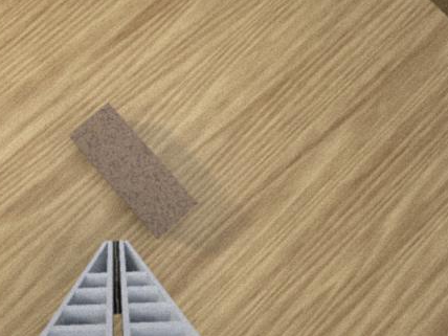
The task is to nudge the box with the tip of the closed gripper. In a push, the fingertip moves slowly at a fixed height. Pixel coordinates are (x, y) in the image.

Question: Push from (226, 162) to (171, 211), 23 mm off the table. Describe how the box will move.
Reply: It slides, and turns clockwise by about 25° (seen from above).
